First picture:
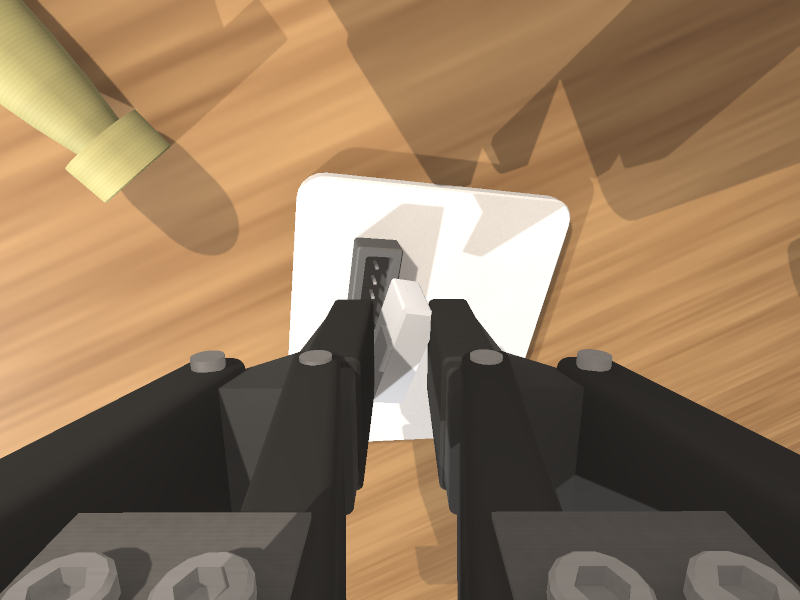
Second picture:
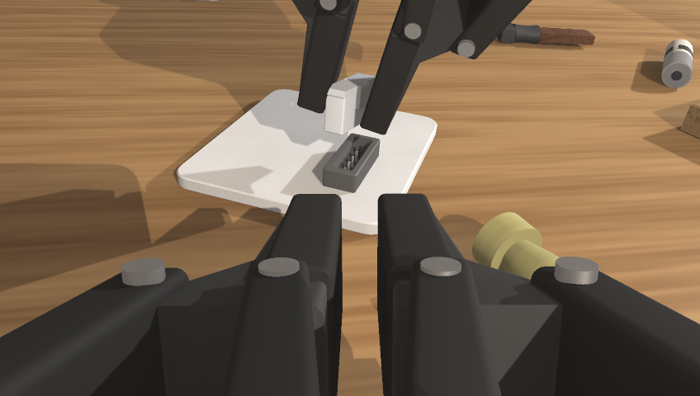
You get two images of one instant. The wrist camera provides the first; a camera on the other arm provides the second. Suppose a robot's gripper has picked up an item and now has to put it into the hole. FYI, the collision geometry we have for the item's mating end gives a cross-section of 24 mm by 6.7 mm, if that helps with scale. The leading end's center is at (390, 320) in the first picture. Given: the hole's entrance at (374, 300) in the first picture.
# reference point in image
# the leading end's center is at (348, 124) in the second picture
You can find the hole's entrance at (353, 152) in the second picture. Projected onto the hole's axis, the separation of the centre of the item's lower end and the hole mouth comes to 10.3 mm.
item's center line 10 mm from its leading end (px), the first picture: (399, 348)
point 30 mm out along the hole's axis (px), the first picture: (398, 370)
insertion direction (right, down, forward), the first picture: [-0.21, -0.47, 0.86]
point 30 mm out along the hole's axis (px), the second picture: (359, 68)
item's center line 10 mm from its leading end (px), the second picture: (351, 94)
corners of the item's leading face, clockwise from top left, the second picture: (323, 131), (354, 113), (372, 117), (342, 135)
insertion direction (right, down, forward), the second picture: [-0.07, 0.84, 0.53]
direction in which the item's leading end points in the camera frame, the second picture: [-0.09, 0.90, 0.42]
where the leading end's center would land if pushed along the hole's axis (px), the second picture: (346, 151)
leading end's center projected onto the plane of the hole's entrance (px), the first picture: (382, 300)

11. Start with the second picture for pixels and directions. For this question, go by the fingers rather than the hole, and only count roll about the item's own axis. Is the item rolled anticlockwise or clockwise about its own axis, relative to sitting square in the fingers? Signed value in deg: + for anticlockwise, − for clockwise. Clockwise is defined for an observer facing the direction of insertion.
-18

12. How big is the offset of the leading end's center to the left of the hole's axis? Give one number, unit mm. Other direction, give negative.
2.3

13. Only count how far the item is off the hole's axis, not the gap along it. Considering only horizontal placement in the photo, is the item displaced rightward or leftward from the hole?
It's displaced leftward.

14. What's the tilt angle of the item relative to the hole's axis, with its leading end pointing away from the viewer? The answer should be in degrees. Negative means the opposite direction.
-8

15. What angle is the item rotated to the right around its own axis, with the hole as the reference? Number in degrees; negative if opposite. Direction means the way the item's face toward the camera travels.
-7

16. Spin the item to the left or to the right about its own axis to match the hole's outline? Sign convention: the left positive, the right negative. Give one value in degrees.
-7
